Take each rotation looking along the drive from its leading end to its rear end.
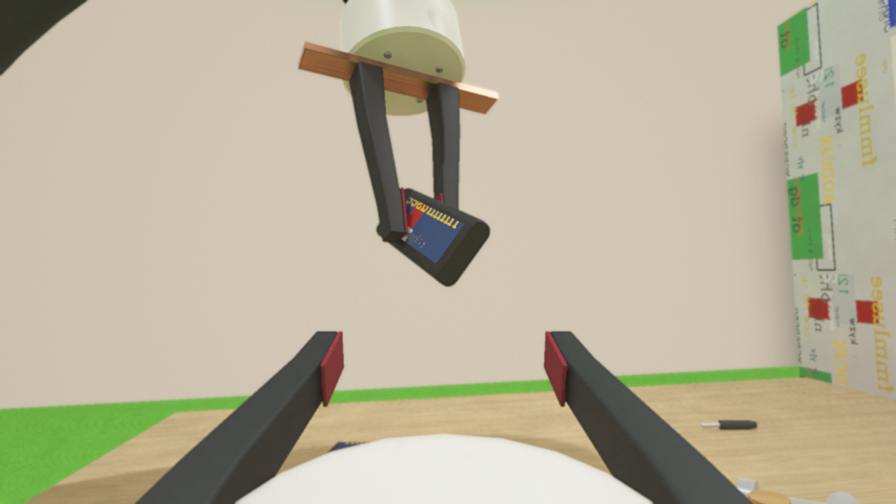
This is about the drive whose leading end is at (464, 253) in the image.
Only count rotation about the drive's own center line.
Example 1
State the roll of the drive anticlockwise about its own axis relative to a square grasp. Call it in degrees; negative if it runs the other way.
-28
